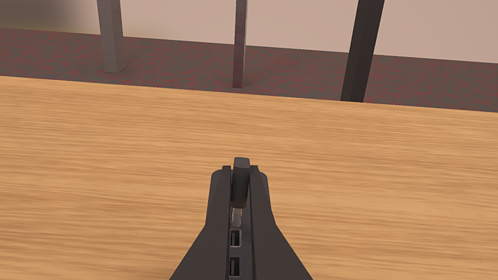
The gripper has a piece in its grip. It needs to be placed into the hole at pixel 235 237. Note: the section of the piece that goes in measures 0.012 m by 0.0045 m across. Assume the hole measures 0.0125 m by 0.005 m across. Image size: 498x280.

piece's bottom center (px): (236, 221)
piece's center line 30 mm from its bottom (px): (241, 171)
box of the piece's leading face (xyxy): [232, 216, 240, 227]
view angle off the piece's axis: 62°
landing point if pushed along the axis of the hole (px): (235, 227)
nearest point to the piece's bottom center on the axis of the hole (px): (235, 231)

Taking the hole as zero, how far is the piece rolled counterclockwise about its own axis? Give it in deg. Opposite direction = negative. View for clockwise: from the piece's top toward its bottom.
0

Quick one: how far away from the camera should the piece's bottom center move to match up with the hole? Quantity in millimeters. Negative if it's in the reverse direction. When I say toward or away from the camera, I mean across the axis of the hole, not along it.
-8.8

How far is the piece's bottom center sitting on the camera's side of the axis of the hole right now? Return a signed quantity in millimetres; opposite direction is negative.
-8.8

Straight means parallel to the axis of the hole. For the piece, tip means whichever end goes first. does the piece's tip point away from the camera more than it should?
no

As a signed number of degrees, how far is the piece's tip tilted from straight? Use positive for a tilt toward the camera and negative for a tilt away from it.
+11°

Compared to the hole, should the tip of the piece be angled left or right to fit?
Right.

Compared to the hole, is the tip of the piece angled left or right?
Left.
